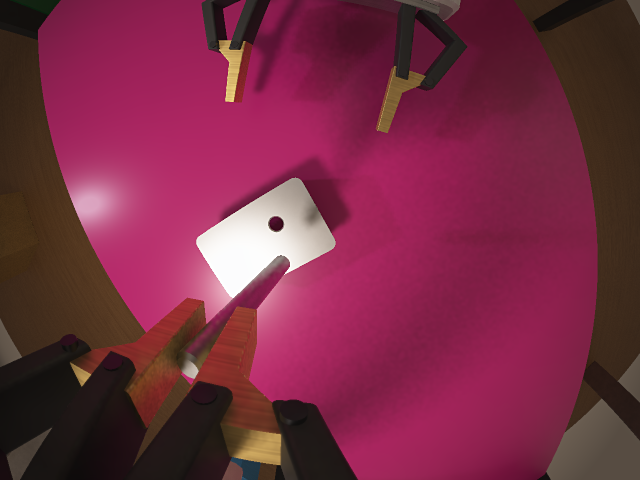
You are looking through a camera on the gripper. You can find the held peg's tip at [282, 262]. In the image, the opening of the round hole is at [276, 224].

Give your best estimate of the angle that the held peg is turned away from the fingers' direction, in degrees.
8
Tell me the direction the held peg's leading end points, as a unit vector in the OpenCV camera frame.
[0.16, -0.24, 0.96]
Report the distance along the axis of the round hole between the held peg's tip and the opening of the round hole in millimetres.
Hard to tell when looking along the axis: probably 18 to 35 mm. A look from the side would settle it.
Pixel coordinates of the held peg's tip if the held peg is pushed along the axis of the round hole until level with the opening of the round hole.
[290, 245]
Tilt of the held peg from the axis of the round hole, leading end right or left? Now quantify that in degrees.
8 degrees right
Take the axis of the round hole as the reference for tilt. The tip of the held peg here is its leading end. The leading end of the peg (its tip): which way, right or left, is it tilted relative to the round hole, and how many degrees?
Right, 8°
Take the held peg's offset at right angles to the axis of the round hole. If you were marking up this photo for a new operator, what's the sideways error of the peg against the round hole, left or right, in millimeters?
Right, 8.4 mm
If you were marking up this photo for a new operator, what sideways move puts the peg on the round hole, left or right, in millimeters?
Left, 8.4 mm
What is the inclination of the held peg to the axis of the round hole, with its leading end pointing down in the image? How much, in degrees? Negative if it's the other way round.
1
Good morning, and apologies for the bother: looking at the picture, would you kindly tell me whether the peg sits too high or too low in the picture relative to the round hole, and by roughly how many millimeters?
Too low, by 13.8 mm
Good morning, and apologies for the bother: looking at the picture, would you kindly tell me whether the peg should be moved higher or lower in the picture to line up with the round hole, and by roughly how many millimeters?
Higher, by 13.8 mm
